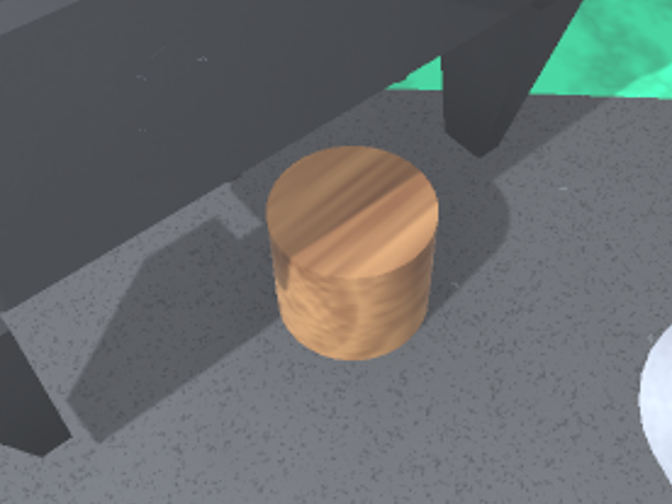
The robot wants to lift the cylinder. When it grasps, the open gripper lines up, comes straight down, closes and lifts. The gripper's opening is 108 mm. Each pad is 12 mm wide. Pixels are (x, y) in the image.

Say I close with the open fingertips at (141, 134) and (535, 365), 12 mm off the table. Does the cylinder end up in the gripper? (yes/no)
yes
